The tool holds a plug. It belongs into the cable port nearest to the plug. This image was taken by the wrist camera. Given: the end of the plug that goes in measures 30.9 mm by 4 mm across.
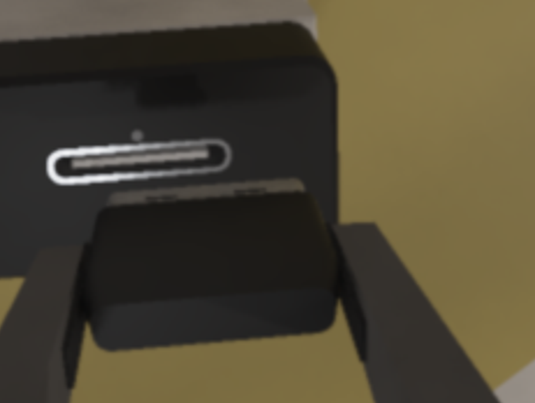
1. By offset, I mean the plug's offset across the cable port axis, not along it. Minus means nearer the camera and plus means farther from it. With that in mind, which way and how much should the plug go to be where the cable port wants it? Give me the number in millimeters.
+3 mm
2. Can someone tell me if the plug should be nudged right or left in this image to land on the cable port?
It should be nudged left.
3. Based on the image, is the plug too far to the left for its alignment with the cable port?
No
